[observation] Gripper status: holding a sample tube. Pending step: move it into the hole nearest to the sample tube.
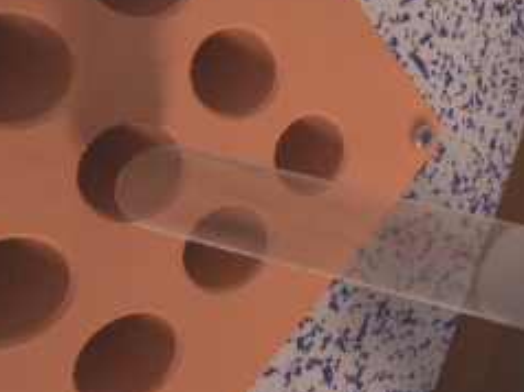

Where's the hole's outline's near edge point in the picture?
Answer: (84, 157)

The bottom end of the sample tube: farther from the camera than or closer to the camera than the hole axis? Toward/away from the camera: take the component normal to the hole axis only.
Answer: closer

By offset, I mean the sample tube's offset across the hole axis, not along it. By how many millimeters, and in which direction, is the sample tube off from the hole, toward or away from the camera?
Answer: 1.4 mm toward the camera

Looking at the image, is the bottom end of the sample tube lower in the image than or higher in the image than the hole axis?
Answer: lower

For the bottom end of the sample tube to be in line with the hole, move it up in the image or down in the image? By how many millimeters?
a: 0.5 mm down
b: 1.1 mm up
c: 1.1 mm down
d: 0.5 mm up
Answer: b

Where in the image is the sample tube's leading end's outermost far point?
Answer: (194, 194)

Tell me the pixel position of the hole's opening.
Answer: (136, 170)

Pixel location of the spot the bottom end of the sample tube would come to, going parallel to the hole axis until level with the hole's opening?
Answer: (121, 176)

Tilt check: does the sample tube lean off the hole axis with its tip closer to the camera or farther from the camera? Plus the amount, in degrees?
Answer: 0°

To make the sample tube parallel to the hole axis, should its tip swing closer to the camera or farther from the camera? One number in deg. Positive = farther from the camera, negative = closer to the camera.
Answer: 0

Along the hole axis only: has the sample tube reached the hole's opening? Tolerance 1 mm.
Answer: no
